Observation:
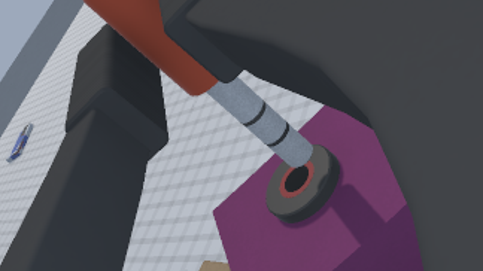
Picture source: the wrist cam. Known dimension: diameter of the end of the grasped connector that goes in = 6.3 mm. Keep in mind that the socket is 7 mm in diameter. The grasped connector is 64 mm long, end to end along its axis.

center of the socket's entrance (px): (296, 178)
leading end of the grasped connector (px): (303, 157)
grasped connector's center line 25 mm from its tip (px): (226, 88)
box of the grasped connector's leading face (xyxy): [295, 148, 311, 166]
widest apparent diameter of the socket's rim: 31 px
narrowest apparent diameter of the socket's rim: 18 px
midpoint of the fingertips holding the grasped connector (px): (156, 20)
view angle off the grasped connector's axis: 54°
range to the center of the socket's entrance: 15.0 cm
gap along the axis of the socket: 6.0 mm
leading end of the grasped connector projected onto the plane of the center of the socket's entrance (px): (320, 171)
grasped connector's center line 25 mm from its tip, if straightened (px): (222, 90)
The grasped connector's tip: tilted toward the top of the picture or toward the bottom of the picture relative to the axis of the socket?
down
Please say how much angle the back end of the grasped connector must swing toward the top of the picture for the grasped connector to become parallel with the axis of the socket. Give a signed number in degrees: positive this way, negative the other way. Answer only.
-2
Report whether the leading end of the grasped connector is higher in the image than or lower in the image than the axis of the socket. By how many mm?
4.5 mm higher
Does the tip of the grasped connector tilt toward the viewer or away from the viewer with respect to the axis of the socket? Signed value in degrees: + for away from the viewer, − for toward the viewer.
1
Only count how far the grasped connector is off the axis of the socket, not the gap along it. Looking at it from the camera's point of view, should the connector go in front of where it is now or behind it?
behind
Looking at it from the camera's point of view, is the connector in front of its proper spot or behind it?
front
